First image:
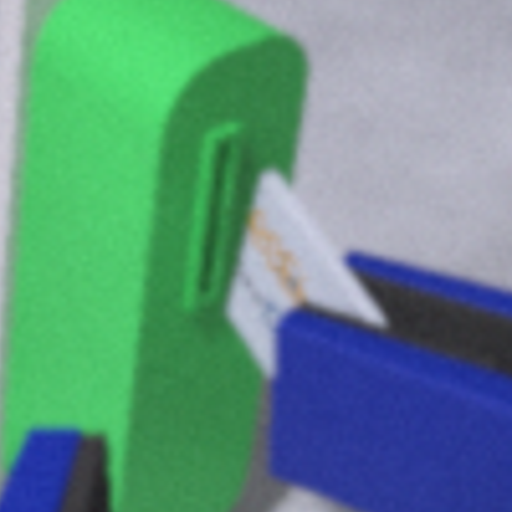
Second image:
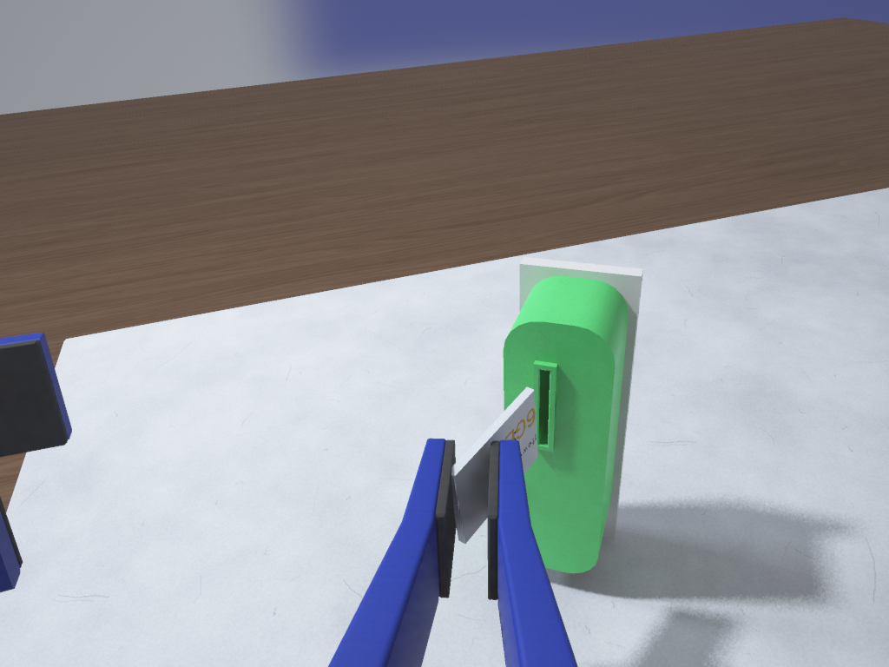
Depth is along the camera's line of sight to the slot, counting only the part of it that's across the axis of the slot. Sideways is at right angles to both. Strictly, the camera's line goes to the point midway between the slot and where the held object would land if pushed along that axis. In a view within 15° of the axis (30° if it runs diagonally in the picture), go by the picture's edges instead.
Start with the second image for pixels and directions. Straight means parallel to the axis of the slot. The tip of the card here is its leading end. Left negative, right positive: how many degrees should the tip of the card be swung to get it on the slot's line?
-16°
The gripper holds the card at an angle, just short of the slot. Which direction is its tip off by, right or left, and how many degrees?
Right, 16 degrees
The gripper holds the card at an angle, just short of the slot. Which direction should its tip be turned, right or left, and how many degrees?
Left, 16 degrees
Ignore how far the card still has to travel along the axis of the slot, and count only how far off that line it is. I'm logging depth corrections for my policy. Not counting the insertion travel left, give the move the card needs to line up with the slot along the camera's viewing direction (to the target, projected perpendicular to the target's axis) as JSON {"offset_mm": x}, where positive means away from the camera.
{"offset_mm": 1}
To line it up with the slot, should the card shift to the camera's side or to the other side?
the other side
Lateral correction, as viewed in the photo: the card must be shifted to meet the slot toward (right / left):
Right
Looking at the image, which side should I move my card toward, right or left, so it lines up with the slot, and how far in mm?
Right, 1 mm
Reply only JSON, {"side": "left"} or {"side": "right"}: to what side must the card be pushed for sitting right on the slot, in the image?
{"side": "right"}
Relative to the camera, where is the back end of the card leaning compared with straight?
Away from the camera
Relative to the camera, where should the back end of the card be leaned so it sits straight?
Toward the camera
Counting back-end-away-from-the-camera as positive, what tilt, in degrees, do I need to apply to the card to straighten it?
-12 degrees
